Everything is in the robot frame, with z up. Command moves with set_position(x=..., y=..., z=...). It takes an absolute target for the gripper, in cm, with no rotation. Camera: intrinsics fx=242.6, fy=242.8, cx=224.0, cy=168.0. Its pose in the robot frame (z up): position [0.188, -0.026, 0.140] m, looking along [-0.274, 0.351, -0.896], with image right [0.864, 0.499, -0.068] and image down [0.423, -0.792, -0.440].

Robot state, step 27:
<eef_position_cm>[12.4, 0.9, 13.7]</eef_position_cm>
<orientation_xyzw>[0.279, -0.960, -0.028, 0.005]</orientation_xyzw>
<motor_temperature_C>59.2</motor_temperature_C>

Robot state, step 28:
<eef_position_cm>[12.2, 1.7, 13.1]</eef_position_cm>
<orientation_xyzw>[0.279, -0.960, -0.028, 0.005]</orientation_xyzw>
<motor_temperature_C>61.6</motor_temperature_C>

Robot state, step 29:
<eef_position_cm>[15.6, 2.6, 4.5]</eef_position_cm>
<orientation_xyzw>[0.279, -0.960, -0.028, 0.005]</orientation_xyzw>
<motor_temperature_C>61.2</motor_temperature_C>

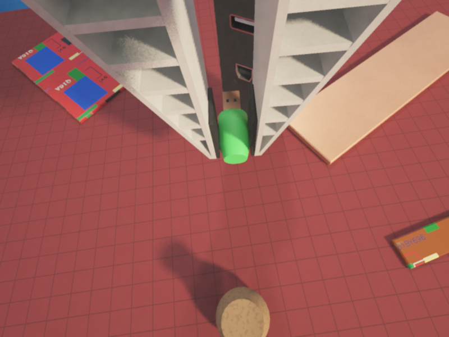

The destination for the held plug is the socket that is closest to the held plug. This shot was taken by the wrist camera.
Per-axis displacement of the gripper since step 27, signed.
[3.2, 1.7, -9.2]
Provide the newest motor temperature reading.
61.2 C
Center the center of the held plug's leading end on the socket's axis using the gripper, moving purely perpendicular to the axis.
set_position(x=15.6, y=2.6, z=4.8)
